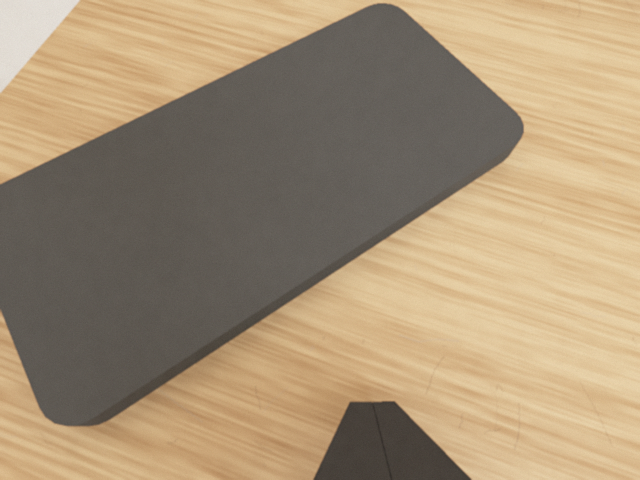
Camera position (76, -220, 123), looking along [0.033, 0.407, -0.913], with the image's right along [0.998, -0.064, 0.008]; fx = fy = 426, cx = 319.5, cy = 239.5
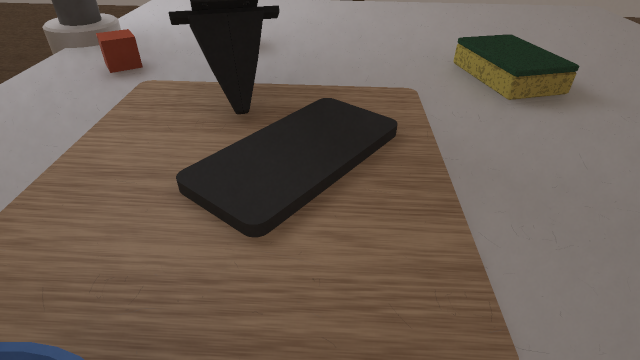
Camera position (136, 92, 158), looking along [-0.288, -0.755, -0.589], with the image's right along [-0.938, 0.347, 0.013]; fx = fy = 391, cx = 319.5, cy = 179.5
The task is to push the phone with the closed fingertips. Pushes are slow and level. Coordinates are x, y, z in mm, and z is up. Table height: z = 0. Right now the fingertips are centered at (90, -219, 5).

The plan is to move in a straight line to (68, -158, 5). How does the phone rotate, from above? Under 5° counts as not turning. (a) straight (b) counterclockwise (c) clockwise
a

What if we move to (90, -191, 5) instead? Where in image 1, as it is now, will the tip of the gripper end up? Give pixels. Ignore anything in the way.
(359, 312)
